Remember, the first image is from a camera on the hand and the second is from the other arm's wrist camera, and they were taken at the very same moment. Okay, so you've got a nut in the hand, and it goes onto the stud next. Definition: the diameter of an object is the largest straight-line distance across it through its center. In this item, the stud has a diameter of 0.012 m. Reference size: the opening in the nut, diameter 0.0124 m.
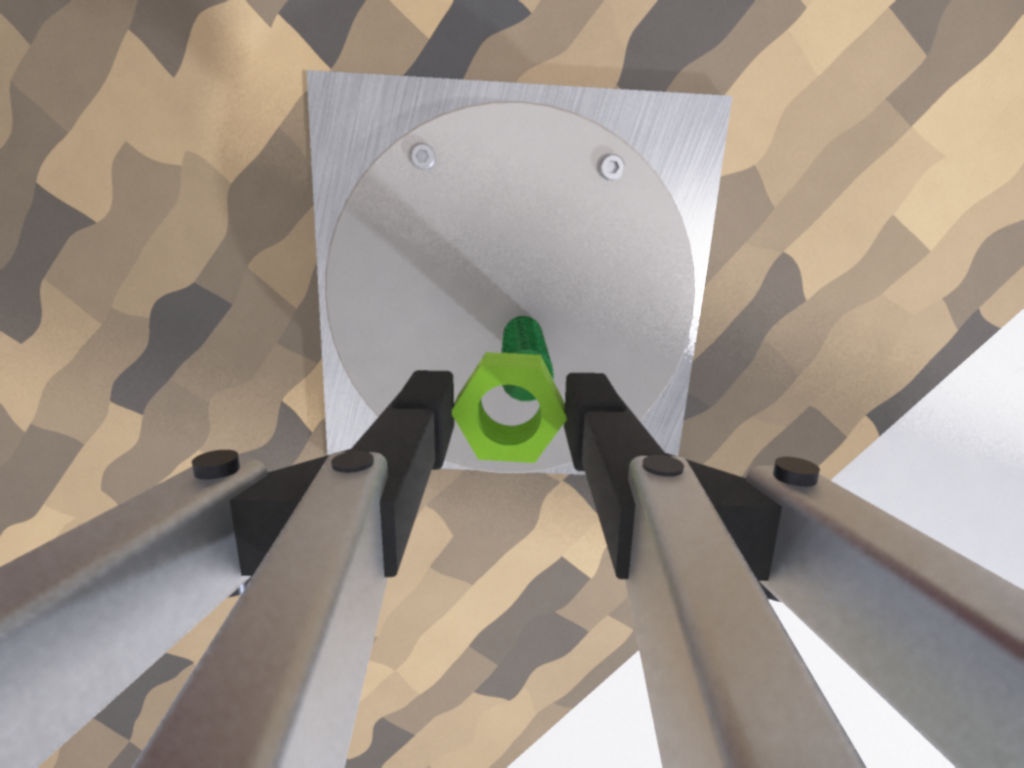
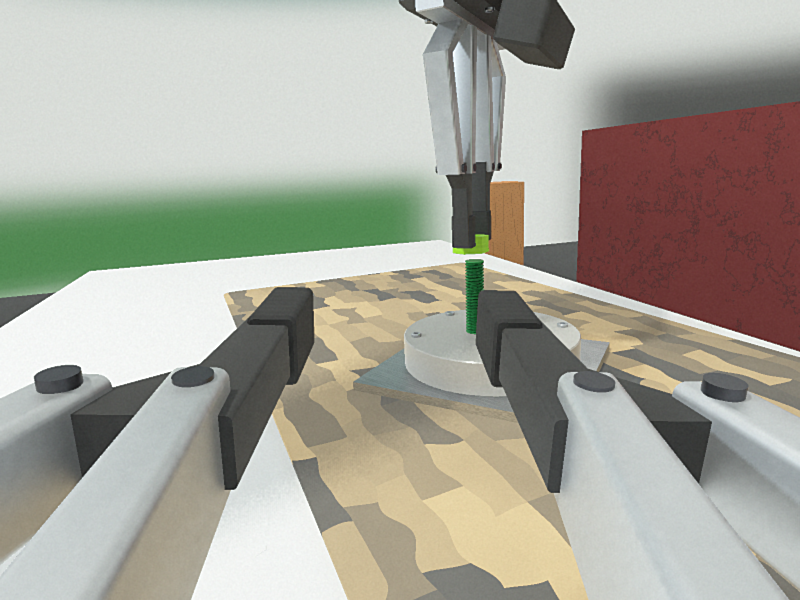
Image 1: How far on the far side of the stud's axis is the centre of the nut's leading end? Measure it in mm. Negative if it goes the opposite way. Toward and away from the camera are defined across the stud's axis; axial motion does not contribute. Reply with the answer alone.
3.3

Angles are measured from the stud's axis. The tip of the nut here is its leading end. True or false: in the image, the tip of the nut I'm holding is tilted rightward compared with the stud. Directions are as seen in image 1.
True

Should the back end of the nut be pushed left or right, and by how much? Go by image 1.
Right, 2°
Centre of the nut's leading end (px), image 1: (510, 397)
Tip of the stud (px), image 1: (527, 376)
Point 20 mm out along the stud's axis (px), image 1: (530, 407)
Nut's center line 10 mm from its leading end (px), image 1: (508, 415)
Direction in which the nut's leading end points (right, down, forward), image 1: [0.03, -0.30, 0.95]
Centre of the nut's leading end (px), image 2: (470, 252)
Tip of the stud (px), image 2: (474, 260)
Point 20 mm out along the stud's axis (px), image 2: (473, 227)
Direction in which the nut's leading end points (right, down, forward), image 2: [0.05, 0.98, 0.20]
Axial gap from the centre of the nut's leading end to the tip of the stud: 4.1 mm
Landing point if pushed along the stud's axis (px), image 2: (470, 259)
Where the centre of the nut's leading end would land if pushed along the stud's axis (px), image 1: (510, 391)

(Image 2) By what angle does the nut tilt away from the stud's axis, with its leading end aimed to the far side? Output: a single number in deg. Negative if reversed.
-2
